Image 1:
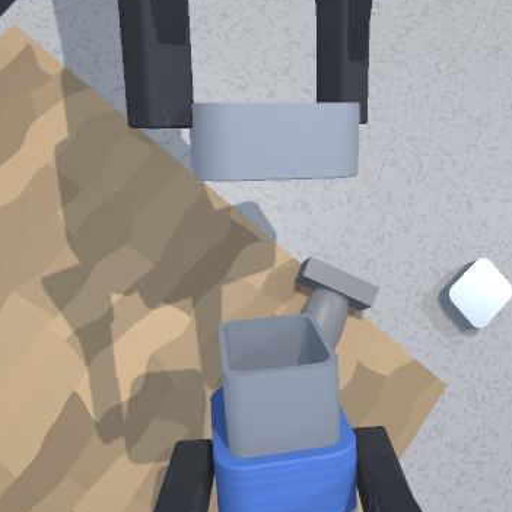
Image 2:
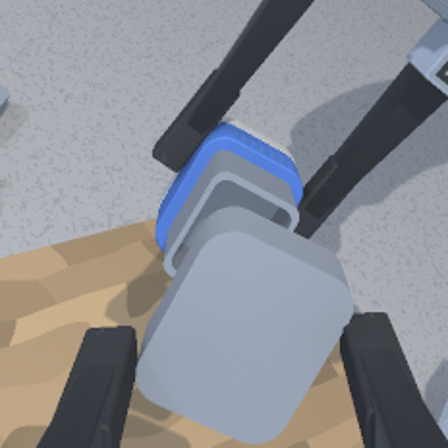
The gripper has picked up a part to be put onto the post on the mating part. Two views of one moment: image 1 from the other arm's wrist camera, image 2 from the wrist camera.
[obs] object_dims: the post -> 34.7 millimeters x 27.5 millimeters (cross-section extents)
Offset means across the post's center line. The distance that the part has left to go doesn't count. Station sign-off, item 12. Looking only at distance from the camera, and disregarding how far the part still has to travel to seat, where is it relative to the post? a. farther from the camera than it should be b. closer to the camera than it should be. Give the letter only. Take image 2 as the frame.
b

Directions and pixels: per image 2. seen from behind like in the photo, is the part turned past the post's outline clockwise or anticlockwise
anticlockwise

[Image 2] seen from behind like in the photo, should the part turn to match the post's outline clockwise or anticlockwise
clockwise

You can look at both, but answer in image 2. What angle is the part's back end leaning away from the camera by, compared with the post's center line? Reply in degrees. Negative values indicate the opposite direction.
-1

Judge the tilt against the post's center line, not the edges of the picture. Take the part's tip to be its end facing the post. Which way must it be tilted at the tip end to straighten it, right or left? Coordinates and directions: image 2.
left

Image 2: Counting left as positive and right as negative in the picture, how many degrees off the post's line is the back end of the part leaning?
2°

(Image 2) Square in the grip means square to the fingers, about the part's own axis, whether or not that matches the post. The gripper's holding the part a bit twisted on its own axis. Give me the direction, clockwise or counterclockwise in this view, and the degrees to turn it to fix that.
Counterclockwise, 30°

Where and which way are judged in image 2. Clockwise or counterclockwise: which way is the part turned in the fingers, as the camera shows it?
clockwise

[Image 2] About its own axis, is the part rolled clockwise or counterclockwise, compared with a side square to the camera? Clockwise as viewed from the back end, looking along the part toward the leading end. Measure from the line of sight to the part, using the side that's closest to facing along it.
Clockwise

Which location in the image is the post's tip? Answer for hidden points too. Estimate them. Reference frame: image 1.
(273, 341)

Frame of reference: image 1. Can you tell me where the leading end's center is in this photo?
(268, 170)

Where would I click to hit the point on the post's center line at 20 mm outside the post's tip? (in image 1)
(269, 266)

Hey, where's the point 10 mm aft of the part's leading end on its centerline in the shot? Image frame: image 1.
(267, 125)

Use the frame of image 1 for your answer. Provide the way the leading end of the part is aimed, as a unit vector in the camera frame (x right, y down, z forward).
[0.01, 0.97, 0.26]

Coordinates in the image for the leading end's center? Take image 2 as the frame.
(243, 306)

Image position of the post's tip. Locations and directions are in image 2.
(231, 241)

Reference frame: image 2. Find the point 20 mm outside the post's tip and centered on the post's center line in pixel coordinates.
(234, 272)

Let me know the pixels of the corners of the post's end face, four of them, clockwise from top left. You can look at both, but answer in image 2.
(220, 166), (304, 212), (242, 312), (158, 269)

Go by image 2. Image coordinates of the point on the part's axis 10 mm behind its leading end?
(244, 330)

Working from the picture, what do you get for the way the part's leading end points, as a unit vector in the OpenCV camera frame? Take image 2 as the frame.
[-0.06, -0.21, 0.98]

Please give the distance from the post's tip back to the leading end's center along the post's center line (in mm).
44.1

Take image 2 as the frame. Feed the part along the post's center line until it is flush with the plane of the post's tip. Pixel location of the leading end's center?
(236, 229)

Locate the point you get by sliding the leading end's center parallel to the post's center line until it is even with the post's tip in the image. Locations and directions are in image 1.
(277, 346)

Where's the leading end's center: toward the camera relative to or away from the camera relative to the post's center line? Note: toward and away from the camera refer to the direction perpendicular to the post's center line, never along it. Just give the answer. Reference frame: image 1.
Toward

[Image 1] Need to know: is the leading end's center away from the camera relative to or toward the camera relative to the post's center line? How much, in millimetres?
3.4 mm toward
